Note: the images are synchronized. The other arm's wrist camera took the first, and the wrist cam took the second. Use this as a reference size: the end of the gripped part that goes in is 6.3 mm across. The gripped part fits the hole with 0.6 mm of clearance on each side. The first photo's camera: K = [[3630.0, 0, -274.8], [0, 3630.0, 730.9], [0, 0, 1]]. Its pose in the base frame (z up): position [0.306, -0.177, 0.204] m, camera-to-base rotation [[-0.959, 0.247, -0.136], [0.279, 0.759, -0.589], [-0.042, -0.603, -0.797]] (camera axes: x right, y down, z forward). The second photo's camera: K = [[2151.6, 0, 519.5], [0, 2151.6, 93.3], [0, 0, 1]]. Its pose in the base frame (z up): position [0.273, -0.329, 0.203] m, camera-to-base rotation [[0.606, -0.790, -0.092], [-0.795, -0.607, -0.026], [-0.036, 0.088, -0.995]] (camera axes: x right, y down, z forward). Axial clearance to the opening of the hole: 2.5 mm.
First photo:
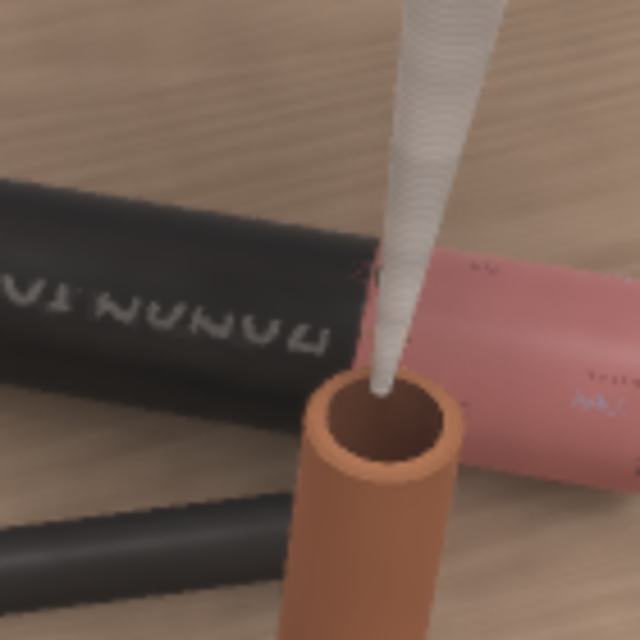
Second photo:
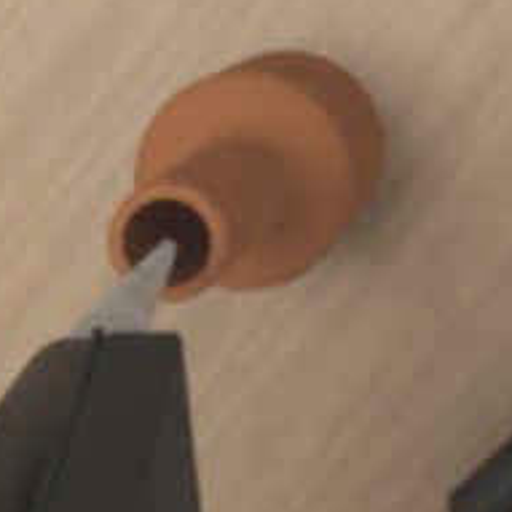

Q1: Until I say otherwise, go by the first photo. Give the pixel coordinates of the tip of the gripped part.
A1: (380, 388)

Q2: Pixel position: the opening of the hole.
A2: (384, 419)

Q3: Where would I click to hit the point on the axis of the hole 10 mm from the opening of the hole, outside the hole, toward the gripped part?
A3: (401, 310)

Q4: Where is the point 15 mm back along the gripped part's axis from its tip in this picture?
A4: (416, 201)

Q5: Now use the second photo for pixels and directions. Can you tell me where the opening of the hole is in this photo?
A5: (166, 242)

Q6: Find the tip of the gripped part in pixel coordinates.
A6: (167, 248)

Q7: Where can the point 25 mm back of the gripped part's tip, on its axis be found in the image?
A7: (105, 347)

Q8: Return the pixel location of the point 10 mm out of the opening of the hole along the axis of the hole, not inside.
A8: (141, 263)

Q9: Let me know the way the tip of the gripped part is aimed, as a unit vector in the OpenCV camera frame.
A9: [0.02, -0.21, 0.98]

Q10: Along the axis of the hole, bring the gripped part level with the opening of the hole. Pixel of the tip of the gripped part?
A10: (174, 243)

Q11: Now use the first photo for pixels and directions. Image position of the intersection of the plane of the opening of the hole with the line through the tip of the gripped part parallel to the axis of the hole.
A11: (376, 415)

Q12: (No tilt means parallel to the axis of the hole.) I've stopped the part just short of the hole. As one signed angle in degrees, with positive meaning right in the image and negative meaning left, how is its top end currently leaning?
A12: 2°

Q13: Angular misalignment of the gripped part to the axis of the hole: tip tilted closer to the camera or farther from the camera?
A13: closer

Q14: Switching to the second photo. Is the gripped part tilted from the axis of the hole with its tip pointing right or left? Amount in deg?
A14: 1 degree left
